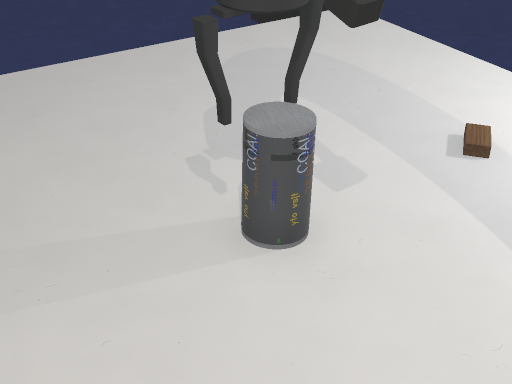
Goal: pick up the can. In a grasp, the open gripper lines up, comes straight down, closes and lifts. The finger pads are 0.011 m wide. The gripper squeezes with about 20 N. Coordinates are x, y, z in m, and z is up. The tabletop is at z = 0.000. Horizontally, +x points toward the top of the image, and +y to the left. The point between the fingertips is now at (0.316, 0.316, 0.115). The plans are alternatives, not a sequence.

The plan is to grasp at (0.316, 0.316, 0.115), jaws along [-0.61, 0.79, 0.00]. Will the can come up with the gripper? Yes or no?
No

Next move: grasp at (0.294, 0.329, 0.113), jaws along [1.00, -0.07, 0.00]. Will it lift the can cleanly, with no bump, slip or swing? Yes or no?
No

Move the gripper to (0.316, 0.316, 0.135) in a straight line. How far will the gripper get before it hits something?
All the way

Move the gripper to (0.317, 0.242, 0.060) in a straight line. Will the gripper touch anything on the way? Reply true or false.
true
